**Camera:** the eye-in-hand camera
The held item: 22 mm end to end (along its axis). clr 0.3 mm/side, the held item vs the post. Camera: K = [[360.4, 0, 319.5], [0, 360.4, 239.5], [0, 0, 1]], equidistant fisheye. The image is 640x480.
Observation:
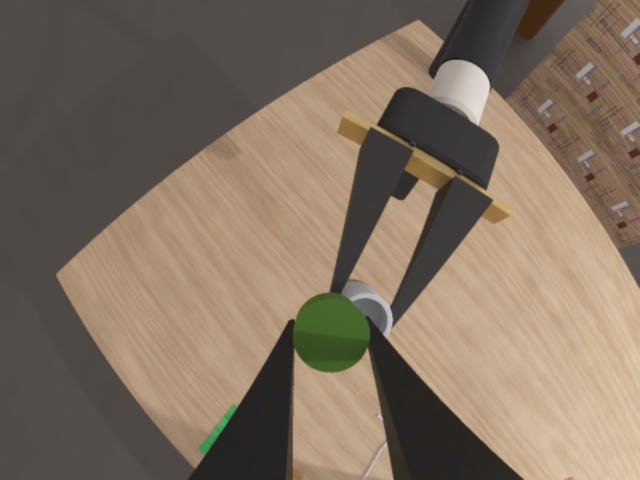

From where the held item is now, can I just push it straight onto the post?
Not yet. Shift the held item 17.6 mm right and 1.2 mm up in the image. Then push it straight on.
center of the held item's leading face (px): (329, 325)
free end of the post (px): (364, 321)
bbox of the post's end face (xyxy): [337, 294, 391, 347]
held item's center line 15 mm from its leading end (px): (330, 332)
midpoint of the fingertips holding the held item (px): (328, 321)
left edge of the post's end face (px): (336, 321)
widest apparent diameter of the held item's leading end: 67 px
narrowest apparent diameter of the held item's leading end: 65 px
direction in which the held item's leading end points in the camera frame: [-0.02, 0.04, 1.00]
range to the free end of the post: 17.8 cm
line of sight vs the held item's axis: 12°
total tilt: 0°
